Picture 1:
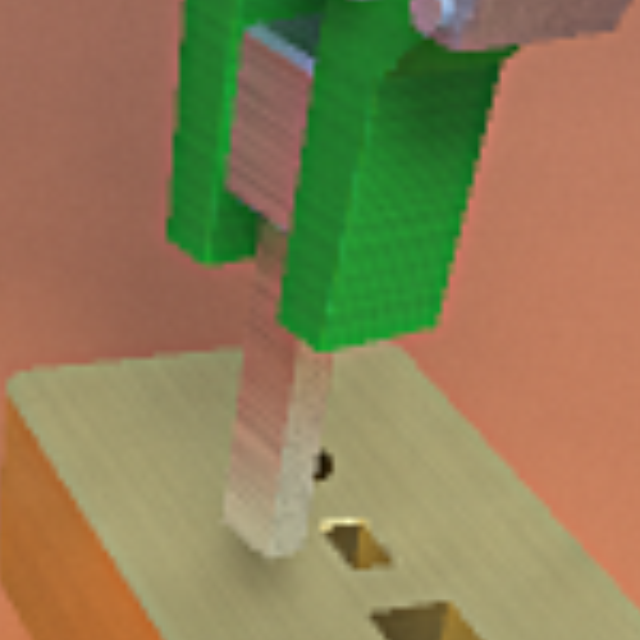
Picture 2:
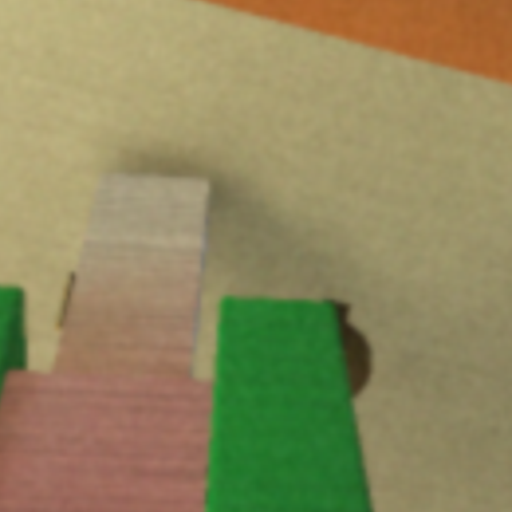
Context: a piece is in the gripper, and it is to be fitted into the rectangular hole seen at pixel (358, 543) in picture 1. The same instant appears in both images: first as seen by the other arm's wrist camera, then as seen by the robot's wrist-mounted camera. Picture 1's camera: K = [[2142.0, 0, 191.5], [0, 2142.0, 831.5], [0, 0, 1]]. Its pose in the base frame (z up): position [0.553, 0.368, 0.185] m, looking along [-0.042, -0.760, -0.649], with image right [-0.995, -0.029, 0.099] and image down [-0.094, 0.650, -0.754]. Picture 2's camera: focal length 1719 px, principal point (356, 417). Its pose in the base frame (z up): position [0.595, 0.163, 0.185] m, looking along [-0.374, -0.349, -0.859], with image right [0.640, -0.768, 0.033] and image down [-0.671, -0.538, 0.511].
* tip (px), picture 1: (262, 536)
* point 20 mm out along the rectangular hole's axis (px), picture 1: (382, 410)
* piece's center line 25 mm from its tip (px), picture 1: (286, 363)
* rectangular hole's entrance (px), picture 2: (117, 314)
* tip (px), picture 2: (154, 202)
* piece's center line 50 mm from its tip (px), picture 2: (106, 492)
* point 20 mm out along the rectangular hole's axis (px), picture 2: (97, 417)
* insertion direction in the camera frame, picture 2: [-0.03, -0.51, 0.86]
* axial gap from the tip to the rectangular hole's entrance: 2.6 mm
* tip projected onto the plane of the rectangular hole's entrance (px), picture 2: (156, 191)
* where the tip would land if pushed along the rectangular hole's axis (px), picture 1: (259, 553)
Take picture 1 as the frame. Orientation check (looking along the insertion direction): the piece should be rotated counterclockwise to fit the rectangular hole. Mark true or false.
False
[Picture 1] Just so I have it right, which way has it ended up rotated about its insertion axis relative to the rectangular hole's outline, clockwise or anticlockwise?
Anticlockwise
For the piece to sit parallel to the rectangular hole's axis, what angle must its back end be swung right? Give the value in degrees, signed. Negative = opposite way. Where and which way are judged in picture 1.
0
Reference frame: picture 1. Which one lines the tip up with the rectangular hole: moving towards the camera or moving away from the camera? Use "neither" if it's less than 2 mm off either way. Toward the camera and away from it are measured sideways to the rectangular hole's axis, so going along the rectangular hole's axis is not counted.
away
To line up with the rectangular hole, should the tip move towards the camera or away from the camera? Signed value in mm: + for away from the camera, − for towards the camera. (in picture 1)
6.1
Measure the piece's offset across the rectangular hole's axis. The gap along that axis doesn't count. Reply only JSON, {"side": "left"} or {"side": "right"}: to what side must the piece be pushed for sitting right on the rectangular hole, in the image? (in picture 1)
{"side": "right"}
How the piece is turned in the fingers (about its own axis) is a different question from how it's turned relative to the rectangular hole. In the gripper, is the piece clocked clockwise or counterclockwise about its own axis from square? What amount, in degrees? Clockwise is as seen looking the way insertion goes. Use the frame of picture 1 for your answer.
0°
